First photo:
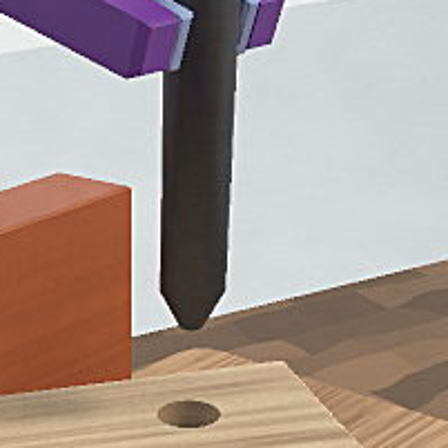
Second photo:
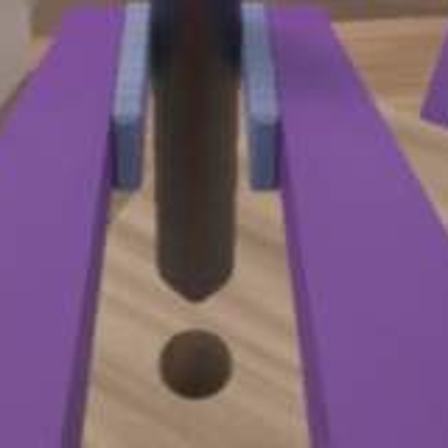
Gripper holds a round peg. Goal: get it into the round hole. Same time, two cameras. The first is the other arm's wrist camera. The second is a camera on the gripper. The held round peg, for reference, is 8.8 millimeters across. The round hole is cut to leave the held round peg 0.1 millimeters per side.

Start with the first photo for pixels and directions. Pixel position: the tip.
[191, 326]
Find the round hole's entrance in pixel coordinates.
[188, 413]
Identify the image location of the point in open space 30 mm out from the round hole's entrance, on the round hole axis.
[195, 204]
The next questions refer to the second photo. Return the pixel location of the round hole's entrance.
[195, 363]
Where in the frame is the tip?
[195, 291]
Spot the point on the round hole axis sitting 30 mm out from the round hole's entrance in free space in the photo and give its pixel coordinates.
[195, 191]
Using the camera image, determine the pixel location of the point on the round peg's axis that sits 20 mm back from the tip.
[195, 169]
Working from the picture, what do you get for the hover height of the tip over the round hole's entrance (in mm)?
13
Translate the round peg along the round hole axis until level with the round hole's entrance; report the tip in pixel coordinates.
[195, 363]
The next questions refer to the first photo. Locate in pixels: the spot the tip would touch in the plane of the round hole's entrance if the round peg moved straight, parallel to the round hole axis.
[188, 414]
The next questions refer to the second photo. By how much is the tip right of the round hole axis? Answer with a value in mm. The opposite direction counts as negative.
0
